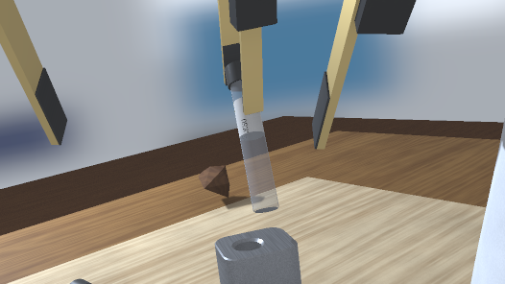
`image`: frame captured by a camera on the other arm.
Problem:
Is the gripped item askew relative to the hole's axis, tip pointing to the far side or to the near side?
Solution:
Near side

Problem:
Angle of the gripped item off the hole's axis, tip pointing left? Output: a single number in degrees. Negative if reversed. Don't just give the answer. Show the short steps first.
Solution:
Tip at x=266, y=210
50 mm back along its center line: x=252, y=138
If it were straight, that would be at x=257, y=134
The difference has a component of 4.8 px left
At about 1.54 px/mm, that's 4.8 / 1.54 = 3.1 mm
Its back end leans asin(3.1 / 50) = 4° that way, so its tip points right
Answer: -4

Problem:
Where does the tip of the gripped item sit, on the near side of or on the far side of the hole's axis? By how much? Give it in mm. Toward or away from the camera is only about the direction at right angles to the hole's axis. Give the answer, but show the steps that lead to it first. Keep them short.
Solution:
Tip at x=266, y=210, hole at x=247, y=244
Gap along the axis ≈ 18.7 mm
Pushed straight in, it lands at x=269, y=237
Its miss has a component of 4.8 px to the far side
Scale that way ≈ 0.59 px/mm
Offset = 4.8 / 0.59 = 8.1 mm
Answer: Far side, 8.1 mm
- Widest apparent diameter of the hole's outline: 27 px
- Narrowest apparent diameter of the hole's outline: 11 px
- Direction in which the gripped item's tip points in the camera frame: [0.16, 0.94, -0.30]
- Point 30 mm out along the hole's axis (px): x=242, y=199
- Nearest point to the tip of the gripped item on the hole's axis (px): x=244, y=216
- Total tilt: 30°
